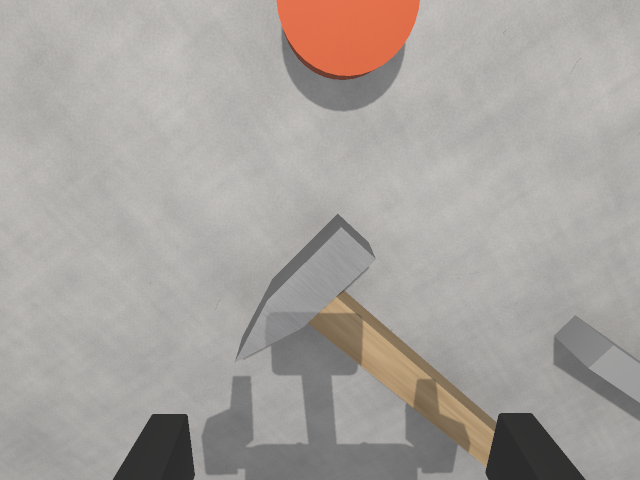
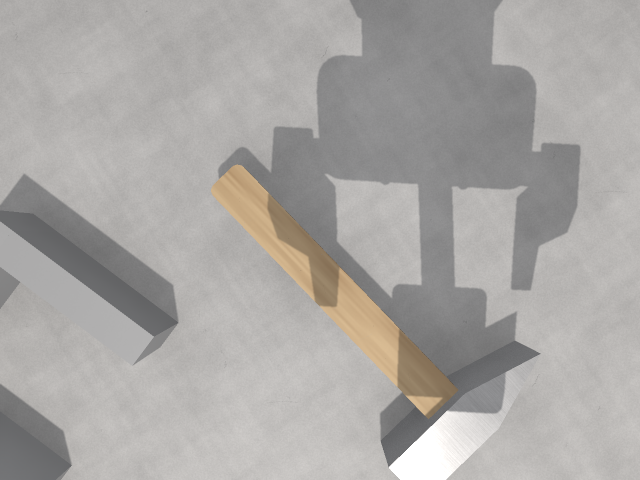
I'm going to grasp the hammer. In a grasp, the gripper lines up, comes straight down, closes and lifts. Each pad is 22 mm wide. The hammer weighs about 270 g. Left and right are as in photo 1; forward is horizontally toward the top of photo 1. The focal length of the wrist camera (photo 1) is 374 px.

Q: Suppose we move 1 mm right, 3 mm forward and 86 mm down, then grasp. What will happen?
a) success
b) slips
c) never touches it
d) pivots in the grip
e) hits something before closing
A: a

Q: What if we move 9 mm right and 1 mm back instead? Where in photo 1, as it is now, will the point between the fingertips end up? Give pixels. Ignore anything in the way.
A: (375, 448)

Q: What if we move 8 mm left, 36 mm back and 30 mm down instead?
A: (314, 449)

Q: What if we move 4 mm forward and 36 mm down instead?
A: (335, 351)

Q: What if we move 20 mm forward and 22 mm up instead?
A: (354, 460)

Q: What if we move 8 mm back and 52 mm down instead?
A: (332, 353)
